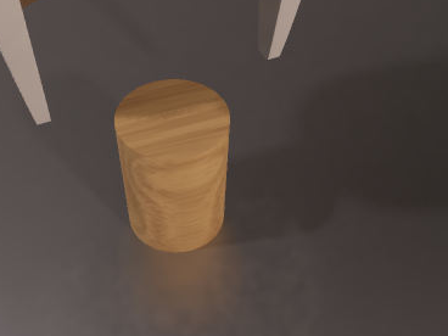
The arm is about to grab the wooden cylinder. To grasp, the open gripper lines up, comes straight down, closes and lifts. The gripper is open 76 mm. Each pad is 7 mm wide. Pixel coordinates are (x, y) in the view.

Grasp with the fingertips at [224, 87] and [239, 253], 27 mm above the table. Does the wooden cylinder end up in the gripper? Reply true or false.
false
